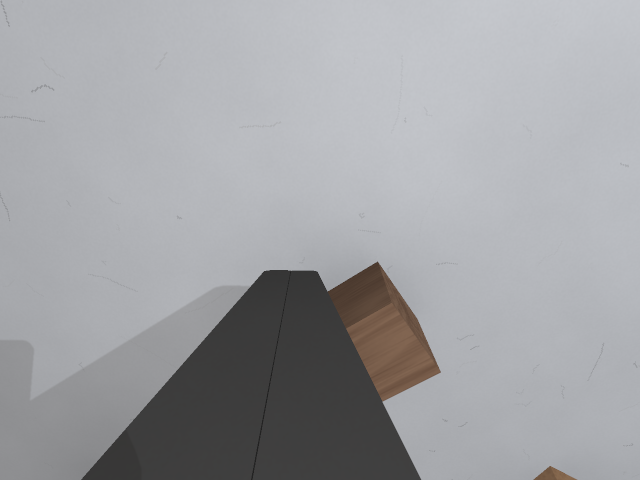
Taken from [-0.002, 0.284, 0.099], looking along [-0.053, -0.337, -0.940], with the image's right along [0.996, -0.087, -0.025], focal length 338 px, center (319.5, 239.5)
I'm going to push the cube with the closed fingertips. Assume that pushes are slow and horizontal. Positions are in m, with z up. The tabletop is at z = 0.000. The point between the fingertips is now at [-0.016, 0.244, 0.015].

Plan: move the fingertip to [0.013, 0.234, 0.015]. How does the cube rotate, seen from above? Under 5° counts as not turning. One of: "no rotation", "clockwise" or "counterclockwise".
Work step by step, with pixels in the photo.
The push goes from [291, 275] to [396, 303].
In the photo, it goes mostly right.
The center of mass is at [369, 332]. Projected to the push's height, it's at [370, 338].
The push's line passes above the center of mass.
Pushing right, above the center of mass, turns it clockwise.
Answer: clockwise

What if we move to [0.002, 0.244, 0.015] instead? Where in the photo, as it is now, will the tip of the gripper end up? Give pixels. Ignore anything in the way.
[353, 272]
